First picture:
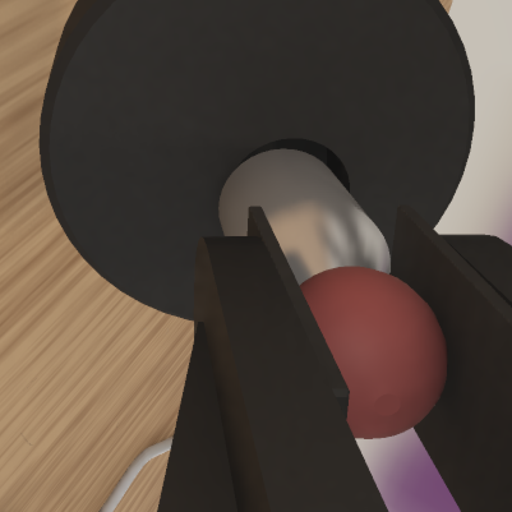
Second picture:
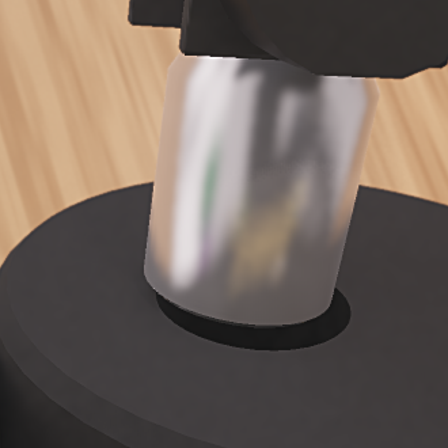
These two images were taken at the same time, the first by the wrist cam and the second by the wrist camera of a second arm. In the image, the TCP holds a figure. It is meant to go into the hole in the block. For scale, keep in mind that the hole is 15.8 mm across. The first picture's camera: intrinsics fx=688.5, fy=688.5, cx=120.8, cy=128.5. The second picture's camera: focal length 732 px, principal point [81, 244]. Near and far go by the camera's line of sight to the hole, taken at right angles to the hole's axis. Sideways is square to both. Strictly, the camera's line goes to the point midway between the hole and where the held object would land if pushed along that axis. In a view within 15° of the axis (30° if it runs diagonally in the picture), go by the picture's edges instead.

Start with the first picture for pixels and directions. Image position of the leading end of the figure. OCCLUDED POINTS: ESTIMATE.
[278, 205]
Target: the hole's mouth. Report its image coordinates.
[287, 195]
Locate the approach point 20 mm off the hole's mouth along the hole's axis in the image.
[335, 287]
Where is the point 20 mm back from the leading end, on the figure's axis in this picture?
[322, 286]
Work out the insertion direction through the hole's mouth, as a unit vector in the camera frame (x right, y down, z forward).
[-0.02, -0.37, 0.93]
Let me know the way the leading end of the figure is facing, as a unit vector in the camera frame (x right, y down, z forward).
[0.00, -0.30, 0.96]
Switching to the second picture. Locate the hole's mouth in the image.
[251, 298]
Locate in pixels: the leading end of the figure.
[235, 284]
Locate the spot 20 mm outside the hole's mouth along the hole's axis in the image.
[277, 53]
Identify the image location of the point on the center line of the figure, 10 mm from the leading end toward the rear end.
[255, 170]
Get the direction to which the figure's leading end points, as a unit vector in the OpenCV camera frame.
[-0.08, 0.92, 0.39]
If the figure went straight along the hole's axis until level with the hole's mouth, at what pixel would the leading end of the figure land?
[234, 292]
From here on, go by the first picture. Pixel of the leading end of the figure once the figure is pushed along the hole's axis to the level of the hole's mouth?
[277, 202]
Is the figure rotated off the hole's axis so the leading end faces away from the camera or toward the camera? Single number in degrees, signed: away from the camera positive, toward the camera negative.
5
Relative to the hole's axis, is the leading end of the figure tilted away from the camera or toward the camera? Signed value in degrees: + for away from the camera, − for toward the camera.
5
